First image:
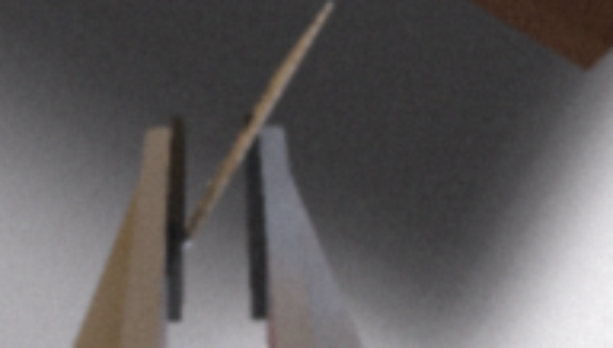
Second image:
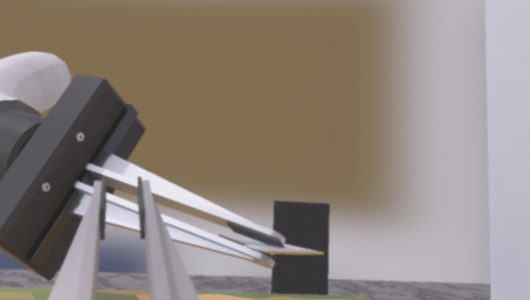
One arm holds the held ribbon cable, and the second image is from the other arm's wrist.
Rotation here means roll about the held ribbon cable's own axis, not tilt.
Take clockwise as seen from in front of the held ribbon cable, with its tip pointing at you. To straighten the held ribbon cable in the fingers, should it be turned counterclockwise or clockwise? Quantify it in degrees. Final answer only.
Clockwise, 31.7 degrees
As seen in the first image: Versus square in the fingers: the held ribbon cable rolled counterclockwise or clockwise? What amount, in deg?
Clockwise, 31.7 degrees
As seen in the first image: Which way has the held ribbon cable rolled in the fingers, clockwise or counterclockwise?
Clockwise
